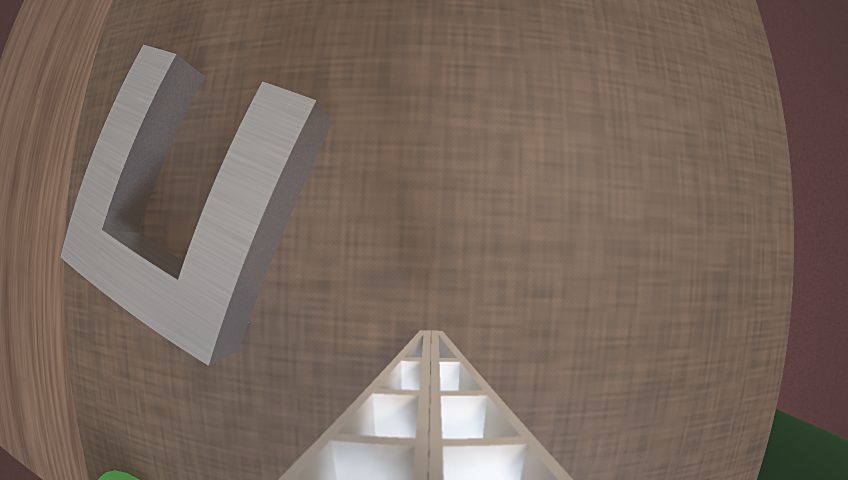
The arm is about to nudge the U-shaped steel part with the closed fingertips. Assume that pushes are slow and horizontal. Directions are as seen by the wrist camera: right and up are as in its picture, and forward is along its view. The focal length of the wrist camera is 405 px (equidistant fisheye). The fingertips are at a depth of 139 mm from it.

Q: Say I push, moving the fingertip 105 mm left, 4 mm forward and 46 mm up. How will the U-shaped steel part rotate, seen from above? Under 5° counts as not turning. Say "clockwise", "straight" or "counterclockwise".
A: straight
